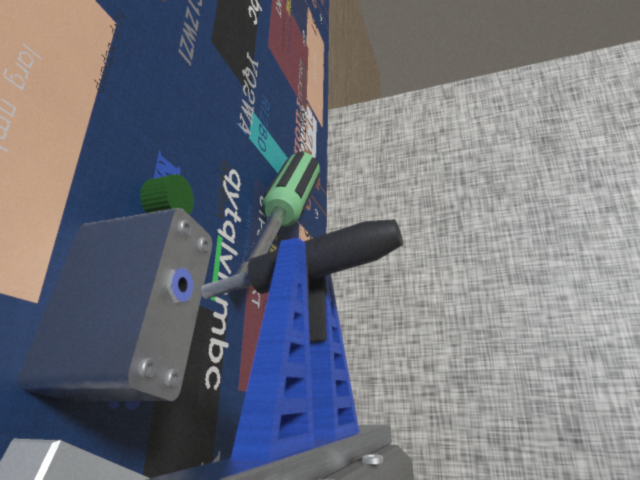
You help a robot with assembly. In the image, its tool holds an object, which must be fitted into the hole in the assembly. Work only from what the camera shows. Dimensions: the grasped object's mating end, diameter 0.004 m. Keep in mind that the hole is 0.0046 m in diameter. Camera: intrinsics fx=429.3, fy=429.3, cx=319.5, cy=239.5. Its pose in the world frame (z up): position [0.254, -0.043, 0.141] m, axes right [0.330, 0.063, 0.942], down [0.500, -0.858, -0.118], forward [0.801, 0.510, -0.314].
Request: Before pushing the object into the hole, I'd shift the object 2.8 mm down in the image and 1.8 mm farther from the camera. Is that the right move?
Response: Not yet. That move goes the wrong way. Tilt the object's back end 10° down in the image and 2° farther from the camera, pivoting on its tip. Move the object 2.8 mm up in the image and 1.8 mm farther from the camera. Then slide it straight in.

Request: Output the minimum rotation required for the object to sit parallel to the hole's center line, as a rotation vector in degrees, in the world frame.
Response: [8, 7, 0]

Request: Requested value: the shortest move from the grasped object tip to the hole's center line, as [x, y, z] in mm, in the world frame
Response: [0.3, 3.3, 0.0]

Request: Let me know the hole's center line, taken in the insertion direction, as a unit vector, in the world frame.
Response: [0.00, 0.00, -1.00]

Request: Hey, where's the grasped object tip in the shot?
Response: (203, 292)

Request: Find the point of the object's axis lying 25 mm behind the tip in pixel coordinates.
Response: (280, 268)

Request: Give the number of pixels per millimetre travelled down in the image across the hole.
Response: 3.4

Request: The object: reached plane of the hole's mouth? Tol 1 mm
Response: No

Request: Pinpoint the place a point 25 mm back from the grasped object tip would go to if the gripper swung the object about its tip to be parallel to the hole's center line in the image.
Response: (285, 285)

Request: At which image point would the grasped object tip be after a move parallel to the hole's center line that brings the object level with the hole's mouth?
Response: (179, 294)
